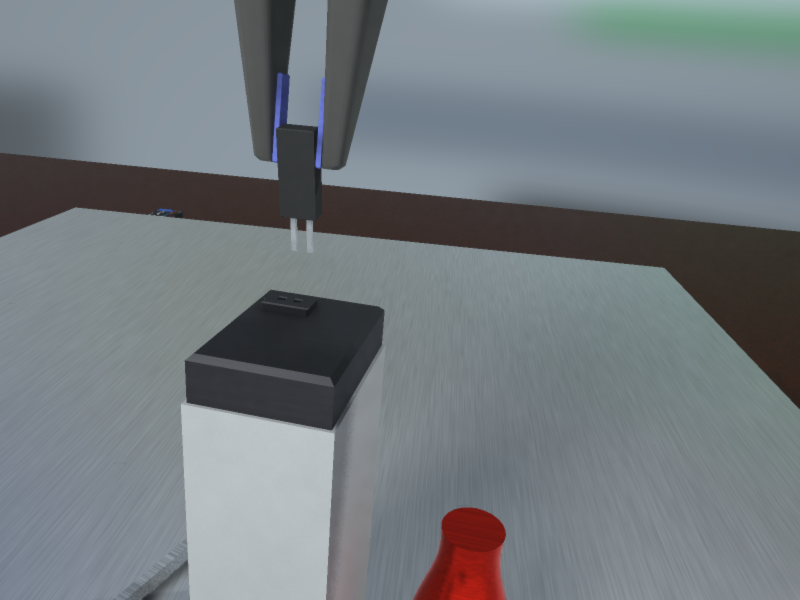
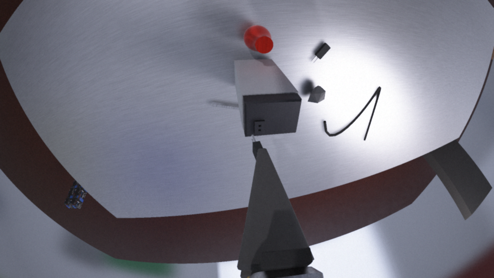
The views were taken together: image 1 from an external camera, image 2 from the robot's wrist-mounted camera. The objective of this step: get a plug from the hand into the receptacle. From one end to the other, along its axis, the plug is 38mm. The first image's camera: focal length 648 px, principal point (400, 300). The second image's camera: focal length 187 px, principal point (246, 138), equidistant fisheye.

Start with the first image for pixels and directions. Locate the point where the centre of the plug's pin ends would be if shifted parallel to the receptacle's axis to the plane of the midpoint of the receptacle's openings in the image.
(301, 290)
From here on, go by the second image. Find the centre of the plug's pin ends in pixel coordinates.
(252, 137)
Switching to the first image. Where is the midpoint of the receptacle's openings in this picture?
(289, 299)
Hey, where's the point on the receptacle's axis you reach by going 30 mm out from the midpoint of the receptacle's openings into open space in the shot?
(291, 202)
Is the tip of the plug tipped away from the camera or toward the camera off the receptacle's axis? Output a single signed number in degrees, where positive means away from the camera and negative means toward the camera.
7
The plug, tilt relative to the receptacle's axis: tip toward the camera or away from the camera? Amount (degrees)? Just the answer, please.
Away, 7°
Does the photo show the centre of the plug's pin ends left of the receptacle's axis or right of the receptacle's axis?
Right
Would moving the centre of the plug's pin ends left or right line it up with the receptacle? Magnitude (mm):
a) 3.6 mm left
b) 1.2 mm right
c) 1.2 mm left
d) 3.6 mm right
a
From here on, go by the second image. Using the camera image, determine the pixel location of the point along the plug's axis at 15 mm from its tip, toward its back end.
(257, 149)
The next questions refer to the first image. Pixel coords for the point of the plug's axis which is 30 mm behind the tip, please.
(299, 155)
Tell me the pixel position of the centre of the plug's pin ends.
(302, 250)
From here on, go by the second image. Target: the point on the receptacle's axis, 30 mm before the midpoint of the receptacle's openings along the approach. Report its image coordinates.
(265, 150)
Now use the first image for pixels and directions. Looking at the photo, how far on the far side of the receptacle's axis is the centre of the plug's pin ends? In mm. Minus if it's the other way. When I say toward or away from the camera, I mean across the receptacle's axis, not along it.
8.2
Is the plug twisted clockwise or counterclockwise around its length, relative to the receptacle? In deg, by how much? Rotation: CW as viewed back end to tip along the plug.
0°
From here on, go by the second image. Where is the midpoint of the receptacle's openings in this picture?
(259, 128)
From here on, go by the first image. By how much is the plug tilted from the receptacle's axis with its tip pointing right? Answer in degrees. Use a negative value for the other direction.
3
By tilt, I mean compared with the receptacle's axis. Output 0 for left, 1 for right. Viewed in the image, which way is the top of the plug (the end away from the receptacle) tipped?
0
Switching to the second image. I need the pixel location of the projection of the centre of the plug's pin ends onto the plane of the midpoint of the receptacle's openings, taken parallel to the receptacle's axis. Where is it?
(250, 128)
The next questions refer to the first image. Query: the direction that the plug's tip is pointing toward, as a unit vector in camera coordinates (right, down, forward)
[-0.04, 0.88, 0.47]
